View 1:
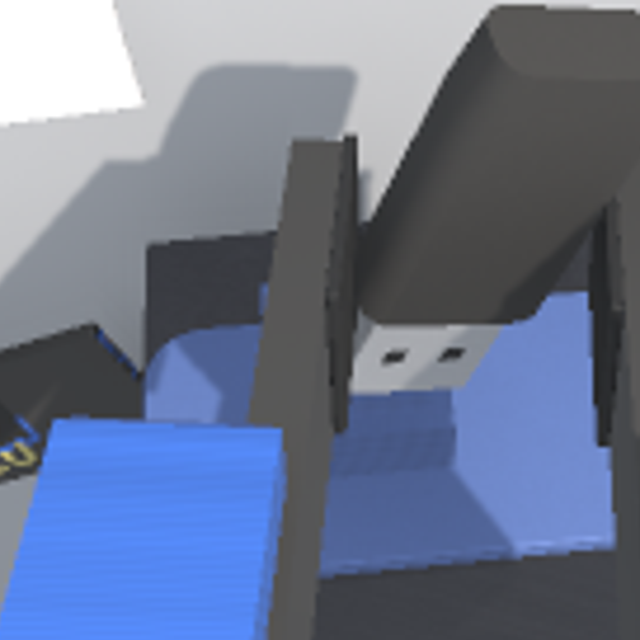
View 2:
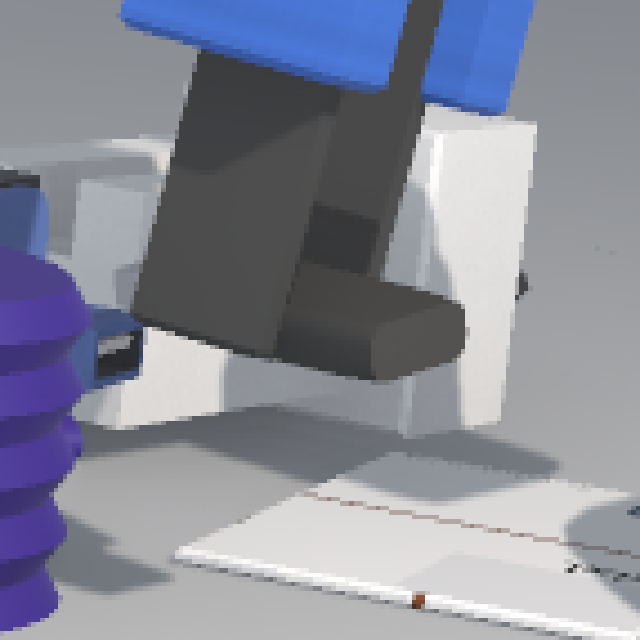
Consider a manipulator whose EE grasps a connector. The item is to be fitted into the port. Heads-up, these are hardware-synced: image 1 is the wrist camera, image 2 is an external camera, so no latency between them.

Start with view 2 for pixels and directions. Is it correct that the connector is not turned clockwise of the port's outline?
Yes
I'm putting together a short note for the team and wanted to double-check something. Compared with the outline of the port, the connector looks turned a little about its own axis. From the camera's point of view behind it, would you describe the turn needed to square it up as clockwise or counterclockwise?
Clockwise
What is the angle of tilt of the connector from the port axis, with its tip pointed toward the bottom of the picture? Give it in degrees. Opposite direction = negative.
-3
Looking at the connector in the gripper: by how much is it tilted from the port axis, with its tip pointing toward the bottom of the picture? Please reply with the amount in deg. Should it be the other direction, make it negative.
-3
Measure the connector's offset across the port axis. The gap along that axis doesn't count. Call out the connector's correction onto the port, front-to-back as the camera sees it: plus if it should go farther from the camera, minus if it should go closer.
+6.0 mm
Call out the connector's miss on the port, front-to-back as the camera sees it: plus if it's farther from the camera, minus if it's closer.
-6.0 mm
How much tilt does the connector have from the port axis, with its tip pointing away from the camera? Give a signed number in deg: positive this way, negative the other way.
22
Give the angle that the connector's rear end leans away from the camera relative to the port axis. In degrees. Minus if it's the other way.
-22
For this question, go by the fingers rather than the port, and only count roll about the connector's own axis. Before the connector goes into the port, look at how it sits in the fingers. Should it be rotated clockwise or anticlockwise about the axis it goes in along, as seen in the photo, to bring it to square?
It should be rotated clockwise.
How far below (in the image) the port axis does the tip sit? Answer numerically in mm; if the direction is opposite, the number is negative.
-9.5
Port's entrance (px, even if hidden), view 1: (342, 307)
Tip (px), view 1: (394, 369)
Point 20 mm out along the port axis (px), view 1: (324, 167)
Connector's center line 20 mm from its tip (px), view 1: (477, 230)
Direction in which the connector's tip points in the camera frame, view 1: [-0.31, 0.69, 0.65]
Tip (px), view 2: (151, 276)
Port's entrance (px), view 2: (119, 354)
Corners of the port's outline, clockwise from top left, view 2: (99, 339), (143, 327), (138, 368), (95, 381)
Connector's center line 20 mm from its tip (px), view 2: (276, 307)
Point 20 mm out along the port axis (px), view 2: (278, 384)
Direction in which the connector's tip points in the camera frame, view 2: [-0.72, -0.17, 0.67]
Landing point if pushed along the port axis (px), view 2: (114, 269)
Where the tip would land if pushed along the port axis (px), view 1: (397, 399)
